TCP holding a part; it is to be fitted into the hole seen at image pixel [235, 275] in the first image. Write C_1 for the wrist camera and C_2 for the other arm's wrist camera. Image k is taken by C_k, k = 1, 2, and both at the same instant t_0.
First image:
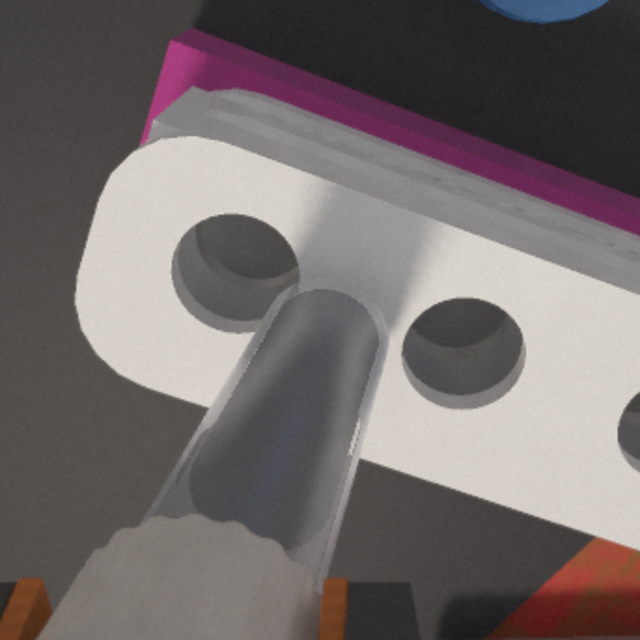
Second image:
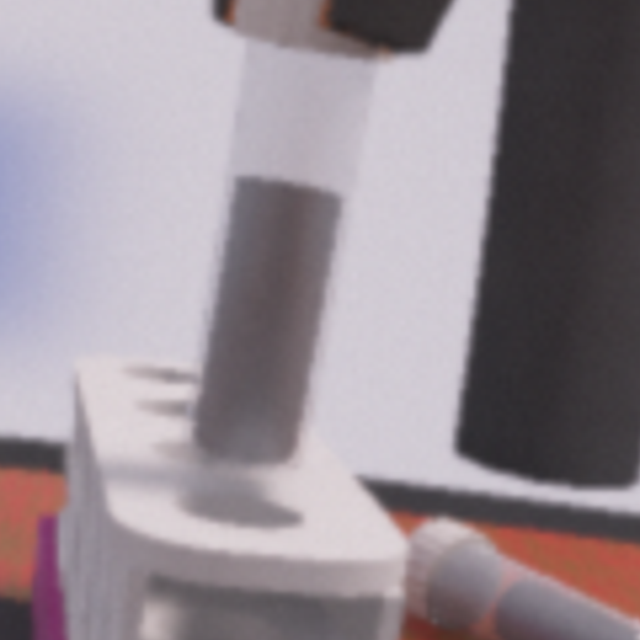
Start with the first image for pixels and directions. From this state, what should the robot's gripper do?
Tilt the part's rear end 5.5° to the right, pivoting on its tip. Shift the part 16 mm to the left and 3 mm nearer to the camera. Then push it straight in.
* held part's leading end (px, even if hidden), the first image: (327, 334)
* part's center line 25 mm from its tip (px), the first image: (293, 414)
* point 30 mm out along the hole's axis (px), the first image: (196, 359)
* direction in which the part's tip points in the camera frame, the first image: [0.10, -0.36, 0.93]
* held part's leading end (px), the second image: (242, 454)
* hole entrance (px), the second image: (238, 510)
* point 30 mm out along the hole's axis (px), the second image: (263, 311)
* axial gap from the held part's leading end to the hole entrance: 5 mm
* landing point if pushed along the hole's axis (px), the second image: (238, 485)
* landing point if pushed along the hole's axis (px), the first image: (329, 321)

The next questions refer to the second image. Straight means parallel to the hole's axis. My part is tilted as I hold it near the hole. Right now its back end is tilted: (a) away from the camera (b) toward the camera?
b

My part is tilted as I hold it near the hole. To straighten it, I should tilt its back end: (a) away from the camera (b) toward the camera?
a
